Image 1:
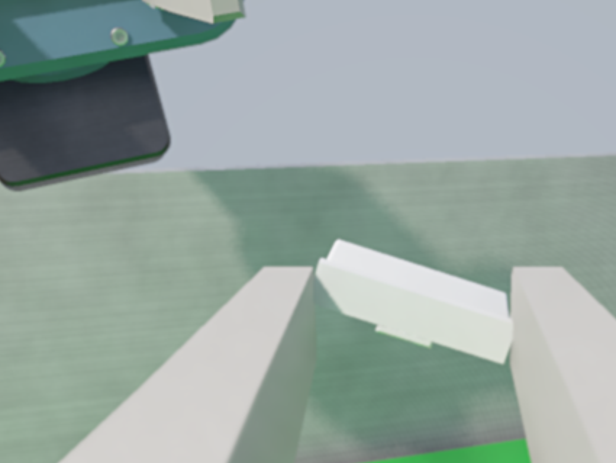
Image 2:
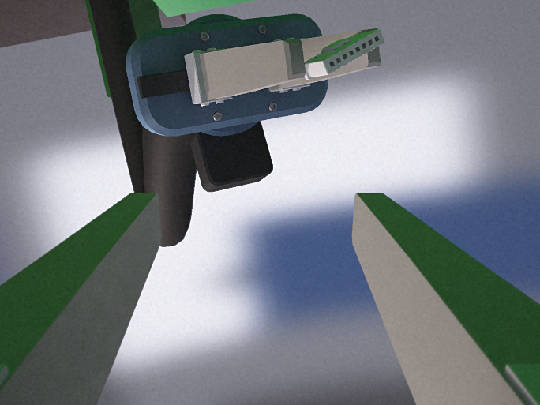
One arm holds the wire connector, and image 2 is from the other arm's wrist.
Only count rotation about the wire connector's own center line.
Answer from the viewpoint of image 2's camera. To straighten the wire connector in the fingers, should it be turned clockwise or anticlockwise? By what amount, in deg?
Clockwise, 17.6 degrees

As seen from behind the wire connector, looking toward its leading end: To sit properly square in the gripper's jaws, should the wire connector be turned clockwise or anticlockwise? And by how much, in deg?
Anticlockwise, 17.6 degrees

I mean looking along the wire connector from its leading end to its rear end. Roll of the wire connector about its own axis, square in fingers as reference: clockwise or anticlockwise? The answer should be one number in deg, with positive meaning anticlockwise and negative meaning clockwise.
17.6

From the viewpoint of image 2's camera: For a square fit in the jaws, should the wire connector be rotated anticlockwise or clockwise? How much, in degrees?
Clockwise, 17.6 degrees
